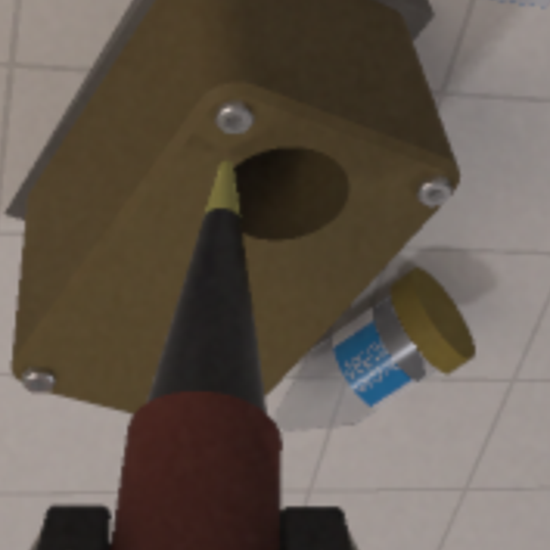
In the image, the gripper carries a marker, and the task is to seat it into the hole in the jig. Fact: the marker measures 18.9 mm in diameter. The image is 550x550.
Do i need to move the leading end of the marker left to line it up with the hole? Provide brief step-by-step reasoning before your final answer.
Leading end at (226, 164), hole at (283, 195)
Gap along the axis ≈ 2.5 mm
Pushed straight in, it lands at (225, 153)
Its miss has a component of 51.9 px left
Scale that way ≈ 6.15 px/mm
Offset = 51.9 / 6.15 = 8.4 mm
=> No
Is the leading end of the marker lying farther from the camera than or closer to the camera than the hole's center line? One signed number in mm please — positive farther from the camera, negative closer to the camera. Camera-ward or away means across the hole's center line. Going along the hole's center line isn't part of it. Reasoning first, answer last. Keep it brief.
Leading end at (226, 164), hole at (283, 195)
Gap along the axis ≈ 2.5 mm
Pushed straight in, it lands at (225, 153)
Its miss has a component of 50.2 px closer to the camera
Scale that way ≈ 4.33 px/mm
Offset = 50.2 / 4.33 = 11.6 mm
=> -11.6
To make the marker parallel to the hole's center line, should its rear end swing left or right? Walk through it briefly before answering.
Leading end at (226, 164)
50 mm back along its center line: (201, 480)
If it were straight, that would be at (262, 478)
The difference has a component of 61.1 px left
At about 8.49 px/mm, that's 61.1 / 8.49 = 7.2 mm
Its rear end leans asin(7.2 / 50) = 8° that way, so its leading end points right
=> Right
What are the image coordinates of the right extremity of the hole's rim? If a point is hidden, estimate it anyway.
(349, 185)
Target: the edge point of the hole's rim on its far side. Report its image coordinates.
(289, 239)
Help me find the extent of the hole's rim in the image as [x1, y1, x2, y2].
[218, 147, 349, 240]
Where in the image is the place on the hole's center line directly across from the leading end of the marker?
(285, 207)
